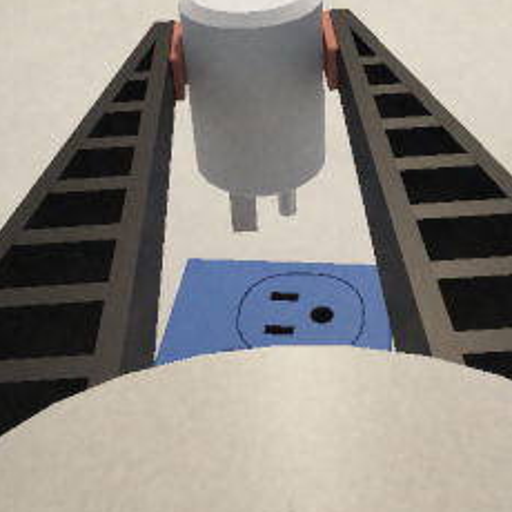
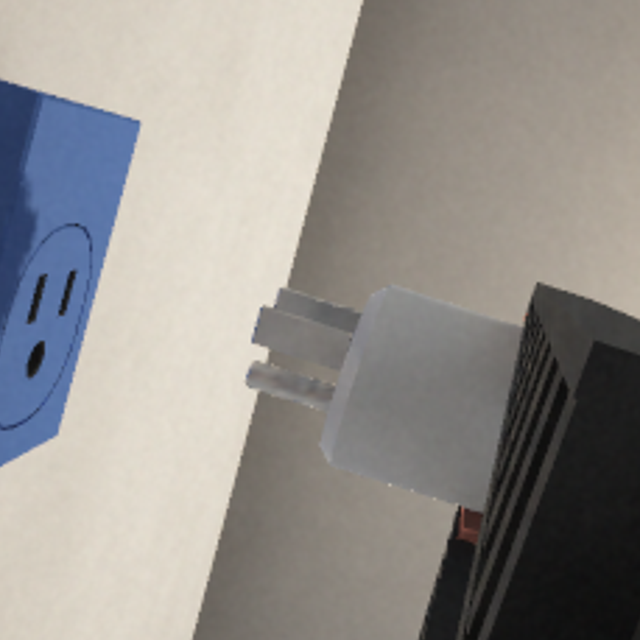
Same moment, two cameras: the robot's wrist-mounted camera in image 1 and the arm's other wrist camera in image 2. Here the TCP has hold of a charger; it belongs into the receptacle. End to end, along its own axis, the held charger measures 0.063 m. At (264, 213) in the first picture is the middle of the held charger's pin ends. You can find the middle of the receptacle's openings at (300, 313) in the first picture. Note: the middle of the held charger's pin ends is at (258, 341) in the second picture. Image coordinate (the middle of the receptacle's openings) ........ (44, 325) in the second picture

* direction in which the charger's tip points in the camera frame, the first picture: [0.07, 0.86, 0.50]
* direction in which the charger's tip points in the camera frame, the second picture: [-0.95, -0.31, -0.07]
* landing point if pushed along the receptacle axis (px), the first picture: (275, 310)
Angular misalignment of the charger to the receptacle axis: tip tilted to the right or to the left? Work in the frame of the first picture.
left
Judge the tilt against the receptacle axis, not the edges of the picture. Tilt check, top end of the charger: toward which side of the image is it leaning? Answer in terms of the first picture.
Right
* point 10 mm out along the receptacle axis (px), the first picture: (298, 286)
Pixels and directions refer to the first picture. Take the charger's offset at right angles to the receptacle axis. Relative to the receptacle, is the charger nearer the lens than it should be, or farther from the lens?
Farther
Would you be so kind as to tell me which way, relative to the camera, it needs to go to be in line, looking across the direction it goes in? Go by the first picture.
Toward the camera
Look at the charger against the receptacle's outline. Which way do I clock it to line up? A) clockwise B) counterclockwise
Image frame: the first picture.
A
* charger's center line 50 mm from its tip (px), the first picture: (253, 39)
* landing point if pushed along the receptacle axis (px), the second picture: (57, 284)
